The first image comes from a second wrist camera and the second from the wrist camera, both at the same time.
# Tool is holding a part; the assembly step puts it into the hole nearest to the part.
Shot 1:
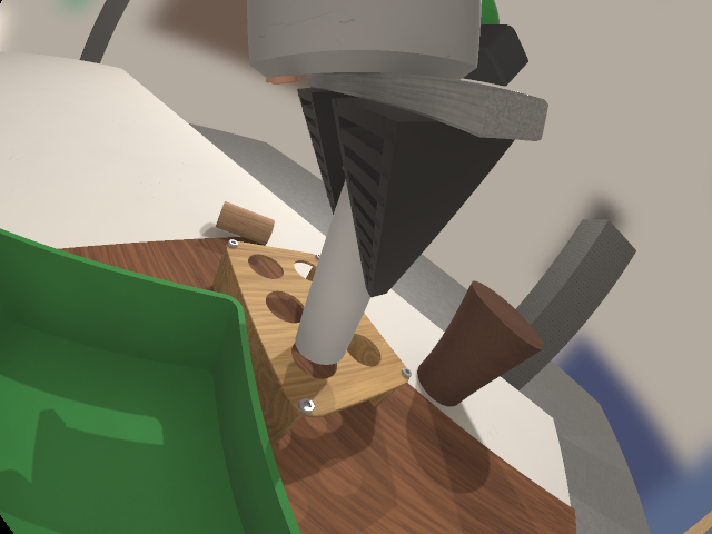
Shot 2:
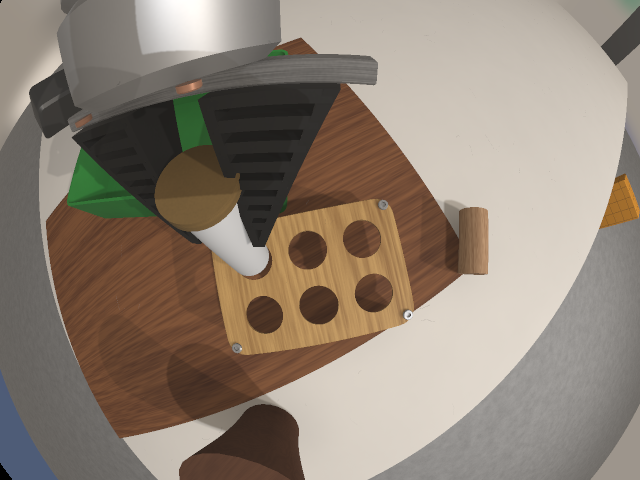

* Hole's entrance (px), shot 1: [315, 357]
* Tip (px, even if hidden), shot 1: [319, 346]
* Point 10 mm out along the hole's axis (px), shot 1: [324, 344]
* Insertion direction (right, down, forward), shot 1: [-0.52, 0.78, 0.34]
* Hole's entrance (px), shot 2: [253, 260]
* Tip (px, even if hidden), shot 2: [249, 256]
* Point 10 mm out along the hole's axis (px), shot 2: [248, 259]
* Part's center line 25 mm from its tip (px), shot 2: [238, 242]
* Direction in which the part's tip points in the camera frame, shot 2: [-0.07, 0.36, 0.93]
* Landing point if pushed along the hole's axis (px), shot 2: [253, 257]
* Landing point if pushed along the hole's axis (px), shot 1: [311, 357]
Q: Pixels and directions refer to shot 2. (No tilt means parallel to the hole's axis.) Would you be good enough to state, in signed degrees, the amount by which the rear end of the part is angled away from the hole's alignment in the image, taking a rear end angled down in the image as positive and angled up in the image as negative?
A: -12°
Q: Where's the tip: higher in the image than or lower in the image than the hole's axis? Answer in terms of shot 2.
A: Higher
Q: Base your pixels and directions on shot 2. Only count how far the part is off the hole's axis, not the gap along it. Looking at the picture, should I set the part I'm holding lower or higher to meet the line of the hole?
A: lower
